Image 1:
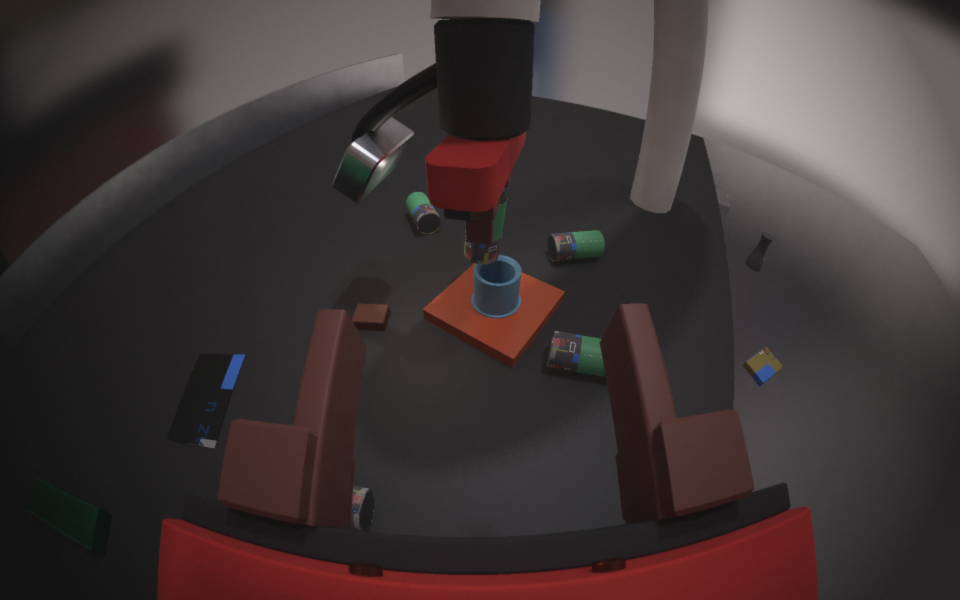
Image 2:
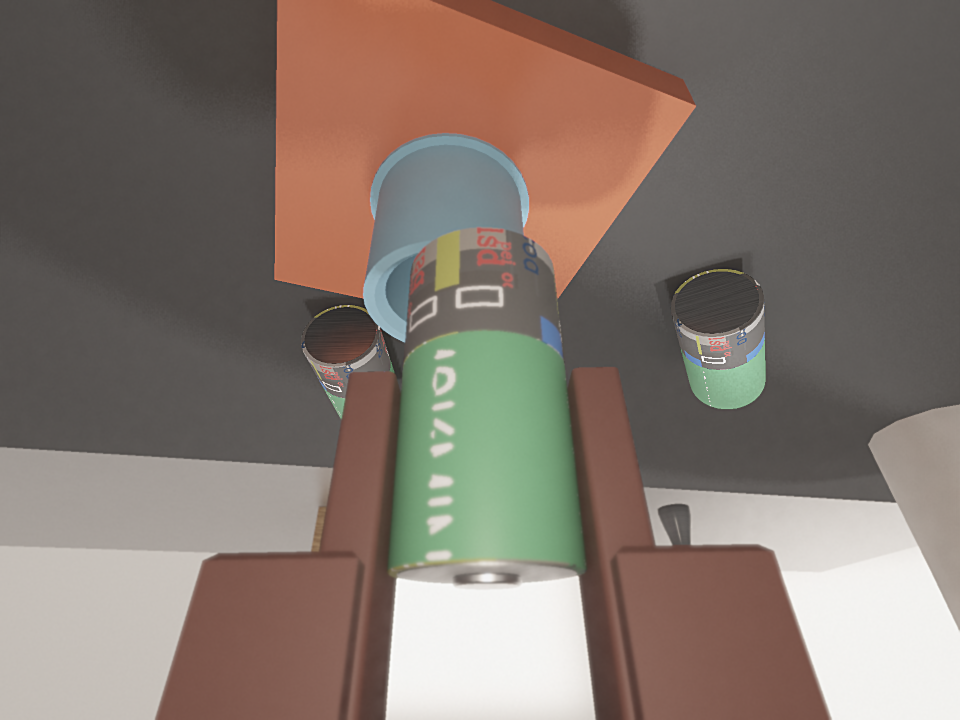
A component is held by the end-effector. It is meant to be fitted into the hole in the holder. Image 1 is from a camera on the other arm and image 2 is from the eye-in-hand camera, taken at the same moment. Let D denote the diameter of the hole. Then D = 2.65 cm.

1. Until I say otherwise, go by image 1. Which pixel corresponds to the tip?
(481, 253)
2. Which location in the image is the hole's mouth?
(497, 269)
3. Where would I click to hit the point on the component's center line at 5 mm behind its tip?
(482, 248)
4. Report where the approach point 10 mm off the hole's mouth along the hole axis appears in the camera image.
(498, 258)
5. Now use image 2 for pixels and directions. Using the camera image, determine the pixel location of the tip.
(482, 277)
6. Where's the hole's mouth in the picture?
(447, 303)
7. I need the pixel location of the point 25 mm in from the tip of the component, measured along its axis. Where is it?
(484, 402)
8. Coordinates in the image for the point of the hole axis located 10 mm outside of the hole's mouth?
(445, 340)
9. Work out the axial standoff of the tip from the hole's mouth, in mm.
6.4
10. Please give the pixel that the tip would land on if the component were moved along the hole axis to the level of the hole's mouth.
(481, 253)
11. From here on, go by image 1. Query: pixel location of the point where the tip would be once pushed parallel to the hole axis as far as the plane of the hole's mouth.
(481, 260)
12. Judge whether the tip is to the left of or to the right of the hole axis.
left
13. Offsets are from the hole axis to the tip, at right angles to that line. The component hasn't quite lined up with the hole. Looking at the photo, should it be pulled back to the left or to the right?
It should be pulled back to the right.
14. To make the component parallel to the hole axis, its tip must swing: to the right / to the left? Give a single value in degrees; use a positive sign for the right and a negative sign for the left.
5
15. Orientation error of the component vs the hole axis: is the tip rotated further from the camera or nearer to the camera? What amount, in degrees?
1 degree further
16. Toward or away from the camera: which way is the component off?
Away from the camera
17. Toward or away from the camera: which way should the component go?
Toward the camera
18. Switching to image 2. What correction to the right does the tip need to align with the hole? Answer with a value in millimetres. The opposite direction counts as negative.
-6.9
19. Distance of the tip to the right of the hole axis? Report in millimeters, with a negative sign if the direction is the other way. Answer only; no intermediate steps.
6.9
